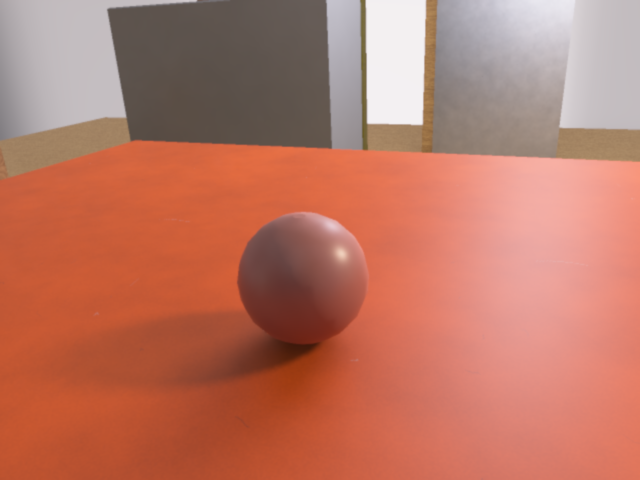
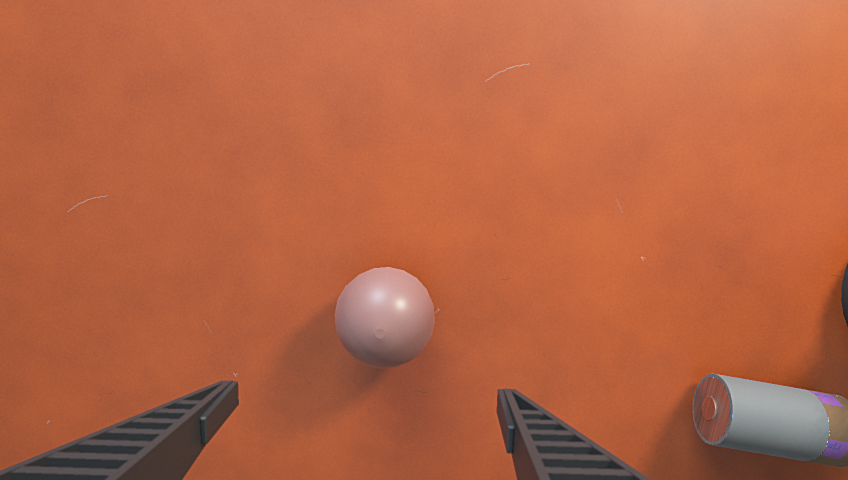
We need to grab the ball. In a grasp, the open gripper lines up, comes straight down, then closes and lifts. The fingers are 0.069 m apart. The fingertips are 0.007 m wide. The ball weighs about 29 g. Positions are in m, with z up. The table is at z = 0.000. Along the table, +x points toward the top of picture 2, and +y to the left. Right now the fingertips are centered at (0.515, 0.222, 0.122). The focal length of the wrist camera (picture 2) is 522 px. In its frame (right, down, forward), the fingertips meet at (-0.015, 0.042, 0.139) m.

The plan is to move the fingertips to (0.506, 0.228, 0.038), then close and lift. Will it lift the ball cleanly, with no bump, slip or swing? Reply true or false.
false
